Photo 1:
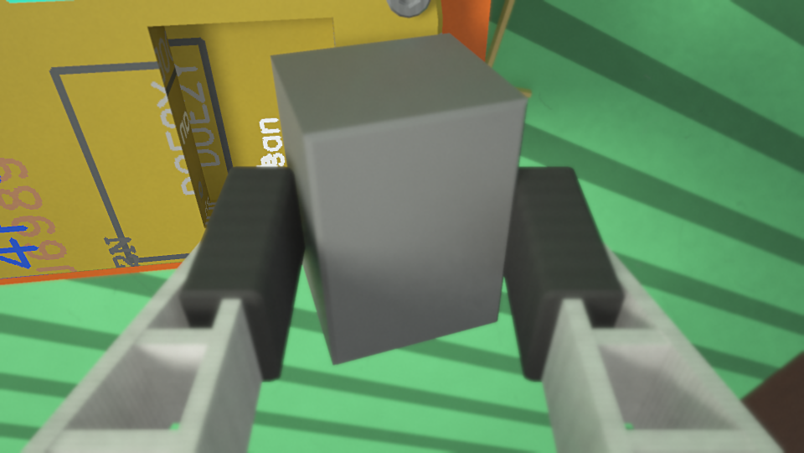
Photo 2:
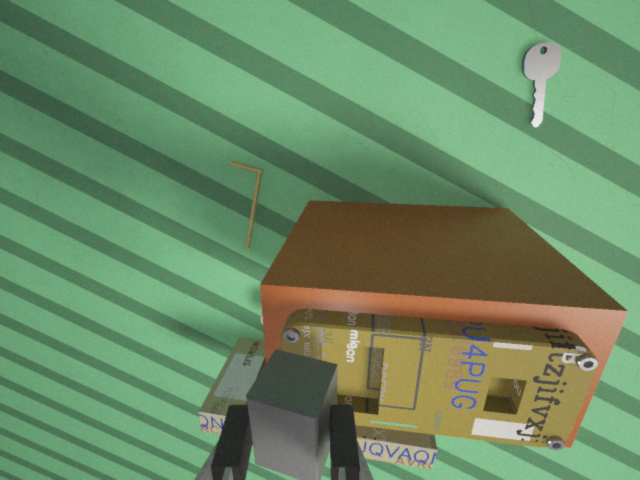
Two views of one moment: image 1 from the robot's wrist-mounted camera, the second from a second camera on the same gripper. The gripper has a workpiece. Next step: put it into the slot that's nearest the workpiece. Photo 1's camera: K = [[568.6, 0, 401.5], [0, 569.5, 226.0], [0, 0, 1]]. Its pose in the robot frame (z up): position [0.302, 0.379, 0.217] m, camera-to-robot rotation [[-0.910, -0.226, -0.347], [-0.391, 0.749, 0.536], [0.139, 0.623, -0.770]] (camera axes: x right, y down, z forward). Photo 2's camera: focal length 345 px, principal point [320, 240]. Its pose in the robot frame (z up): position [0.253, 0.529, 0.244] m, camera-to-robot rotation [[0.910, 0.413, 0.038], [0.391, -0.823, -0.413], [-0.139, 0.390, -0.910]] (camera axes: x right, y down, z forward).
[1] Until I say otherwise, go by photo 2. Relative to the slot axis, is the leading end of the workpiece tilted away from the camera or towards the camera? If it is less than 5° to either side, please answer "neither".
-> neither

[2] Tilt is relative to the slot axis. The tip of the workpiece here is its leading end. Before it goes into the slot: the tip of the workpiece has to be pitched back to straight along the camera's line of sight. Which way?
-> Away from the lens
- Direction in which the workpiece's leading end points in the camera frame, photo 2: [0.32, -0.40, 0.86]

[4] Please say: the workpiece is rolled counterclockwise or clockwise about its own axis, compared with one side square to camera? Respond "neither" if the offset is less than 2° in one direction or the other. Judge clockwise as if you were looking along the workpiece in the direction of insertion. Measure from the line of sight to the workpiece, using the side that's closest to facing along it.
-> Counterclockwise
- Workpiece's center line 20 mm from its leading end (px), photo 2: [287, 433]
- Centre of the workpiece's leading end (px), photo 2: [307, 389]

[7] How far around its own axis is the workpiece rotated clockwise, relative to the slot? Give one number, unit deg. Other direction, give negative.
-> 0
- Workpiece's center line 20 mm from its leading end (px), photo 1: [410, 230]
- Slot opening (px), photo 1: [261, 134]
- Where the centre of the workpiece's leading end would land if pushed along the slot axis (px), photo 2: [310, 374]
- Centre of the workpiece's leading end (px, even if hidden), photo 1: [368, 155]
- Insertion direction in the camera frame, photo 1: [-0.14, -0.62, 0.77]
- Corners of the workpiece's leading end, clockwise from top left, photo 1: [275, 58], [443, 36], [436, 227], [304, 256]
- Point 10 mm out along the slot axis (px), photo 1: [258, 167]
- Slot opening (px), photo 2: [349, 379]
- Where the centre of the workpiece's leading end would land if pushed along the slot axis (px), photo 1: [363, 130]
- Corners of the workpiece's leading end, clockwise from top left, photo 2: [277, 349], [336, 363], [335, 426], [282, 410]

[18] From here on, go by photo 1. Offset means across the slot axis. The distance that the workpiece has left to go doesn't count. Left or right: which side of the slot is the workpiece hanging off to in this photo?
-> right

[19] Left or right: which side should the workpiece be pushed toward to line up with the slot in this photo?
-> left

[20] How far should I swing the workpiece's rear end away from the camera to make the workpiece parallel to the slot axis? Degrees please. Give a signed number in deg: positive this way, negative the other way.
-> 2

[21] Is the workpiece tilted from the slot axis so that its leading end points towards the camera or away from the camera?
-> Away
